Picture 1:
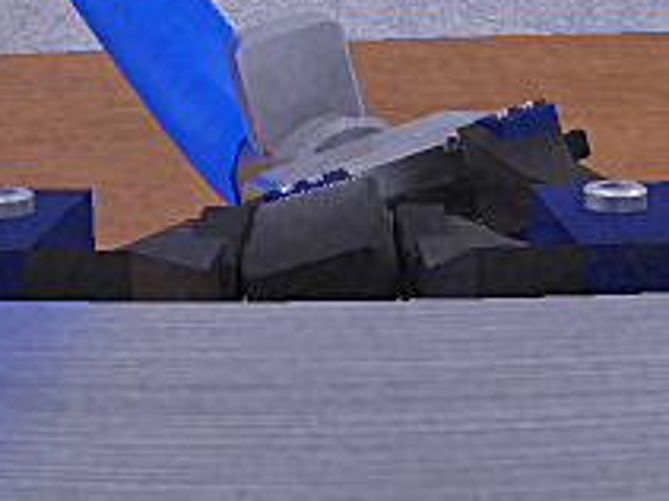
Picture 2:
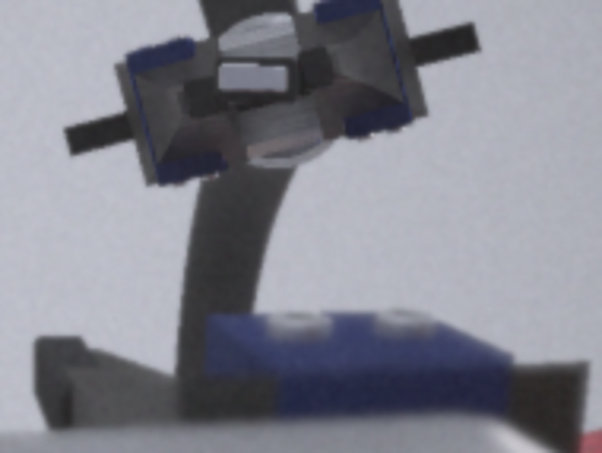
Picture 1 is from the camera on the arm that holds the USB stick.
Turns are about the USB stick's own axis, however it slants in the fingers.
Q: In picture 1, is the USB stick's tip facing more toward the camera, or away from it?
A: away

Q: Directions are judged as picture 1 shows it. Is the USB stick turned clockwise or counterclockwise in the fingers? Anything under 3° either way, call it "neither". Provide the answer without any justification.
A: counterclockwise

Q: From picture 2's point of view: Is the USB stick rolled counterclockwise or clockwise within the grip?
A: clockwise
